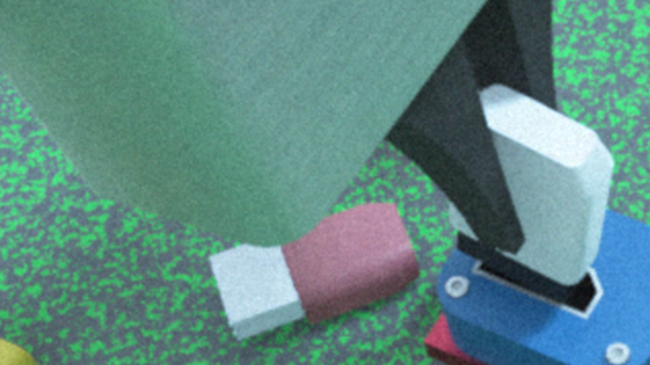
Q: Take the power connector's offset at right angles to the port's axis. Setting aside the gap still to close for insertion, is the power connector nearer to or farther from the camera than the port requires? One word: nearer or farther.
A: farther

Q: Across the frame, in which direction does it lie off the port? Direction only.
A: left

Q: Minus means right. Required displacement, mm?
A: -3.5 mm

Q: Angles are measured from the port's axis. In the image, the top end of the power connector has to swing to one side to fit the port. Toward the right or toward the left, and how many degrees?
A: Toward the left, 9°

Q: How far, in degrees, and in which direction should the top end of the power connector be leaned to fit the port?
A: 9° to the left

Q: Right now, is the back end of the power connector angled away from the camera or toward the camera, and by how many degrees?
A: Toward the camera, 5 degrees

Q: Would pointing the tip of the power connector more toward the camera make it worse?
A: No

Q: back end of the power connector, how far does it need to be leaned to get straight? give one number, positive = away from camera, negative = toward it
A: +5°
